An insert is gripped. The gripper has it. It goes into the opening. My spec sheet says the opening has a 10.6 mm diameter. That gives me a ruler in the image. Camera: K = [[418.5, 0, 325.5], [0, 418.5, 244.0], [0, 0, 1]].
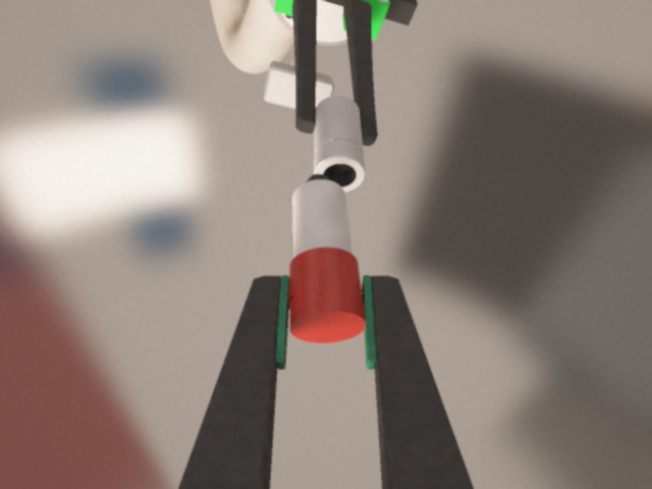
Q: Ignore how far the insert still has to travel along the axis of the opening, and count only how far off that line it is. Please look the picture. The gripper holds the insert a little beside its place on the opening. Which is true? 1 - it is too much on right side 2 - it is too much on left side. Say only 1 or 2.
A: 2
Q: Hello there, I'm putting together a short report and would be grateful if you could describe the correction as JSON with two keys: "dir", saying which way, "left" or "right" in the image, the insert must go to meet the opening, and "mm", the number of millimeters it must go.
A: {"dir": "right", "mm": 6}
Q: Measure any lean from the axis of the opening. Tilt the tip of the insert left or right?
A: Right
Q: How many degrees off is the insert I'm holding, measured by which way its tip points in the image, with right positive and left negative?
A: -2.7°
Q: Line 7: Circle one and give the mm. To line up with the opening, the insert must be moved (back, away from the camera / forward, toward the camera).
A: Back, away from the camera, 7 mm
